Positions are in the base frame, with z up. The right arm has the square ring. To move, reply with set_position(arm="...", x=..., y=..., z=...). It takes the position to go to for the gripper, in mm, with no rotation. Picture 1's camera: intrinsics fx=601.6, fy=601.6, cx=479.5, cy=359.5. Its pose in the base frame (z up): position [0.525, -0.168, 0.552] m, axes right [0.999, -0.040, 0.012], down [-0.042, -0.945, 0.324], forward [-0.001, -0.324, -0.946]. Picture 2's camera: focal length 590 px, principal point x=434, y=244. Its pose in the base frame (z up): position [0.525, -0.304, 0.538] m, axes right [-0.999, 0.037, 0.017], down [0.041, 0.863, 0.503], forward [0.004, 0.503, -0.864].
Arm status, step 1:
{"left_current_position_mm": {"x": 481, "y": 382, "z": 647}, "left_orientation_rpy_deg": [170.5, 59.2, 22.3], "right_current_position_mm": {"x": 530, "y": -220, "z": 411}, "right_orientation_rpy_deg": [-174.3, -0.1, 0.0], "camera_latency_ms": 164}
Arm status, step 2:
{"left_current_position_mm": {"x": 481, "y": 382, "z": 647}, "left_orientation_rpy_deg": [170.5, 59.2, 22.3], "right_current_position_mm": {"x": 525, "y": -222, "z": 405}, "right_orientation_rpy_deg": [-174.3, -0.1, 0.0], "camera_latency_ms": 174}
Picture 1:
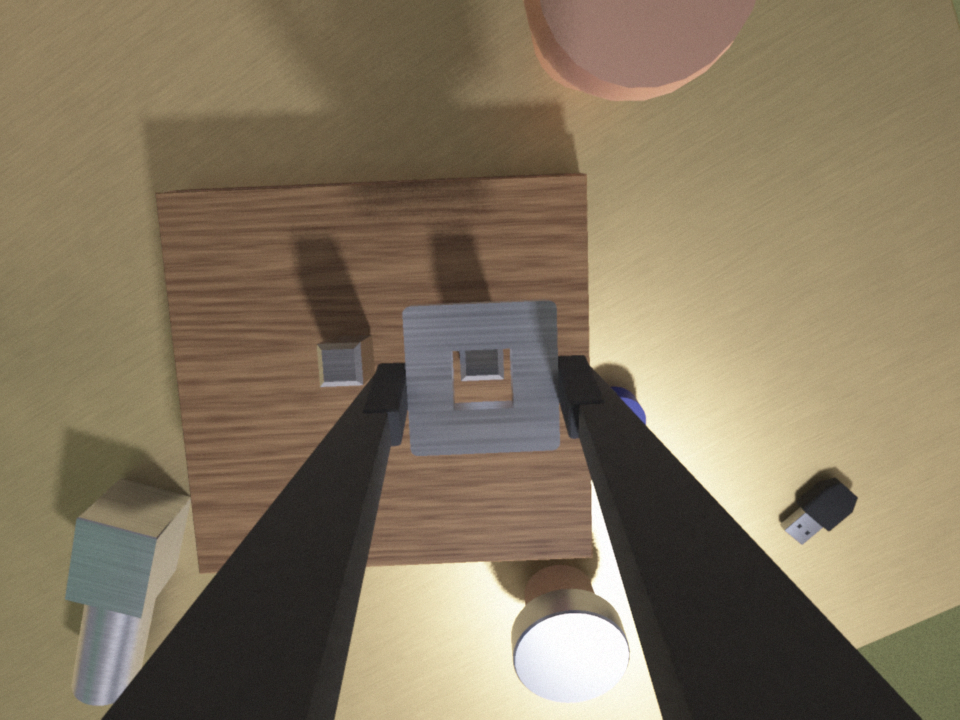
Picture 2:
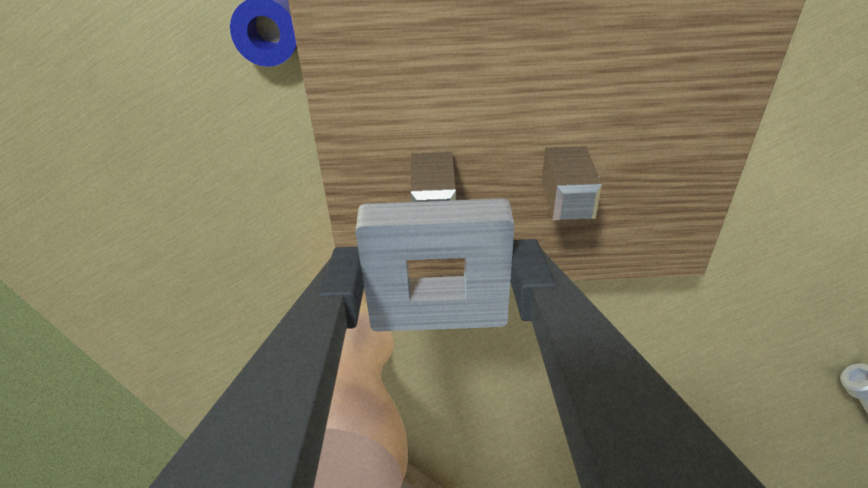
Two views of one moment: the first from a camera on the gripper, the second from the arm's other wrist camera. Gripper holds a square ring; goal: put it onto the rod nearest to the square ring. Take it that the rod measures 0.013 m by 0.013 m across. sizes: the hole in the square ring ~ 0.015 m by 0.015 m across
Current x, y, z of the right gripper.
{"x": 525, "y": -222, "z": 405}
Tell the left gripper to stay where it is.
set_position(arm="left", x=481, y=382, z=647)
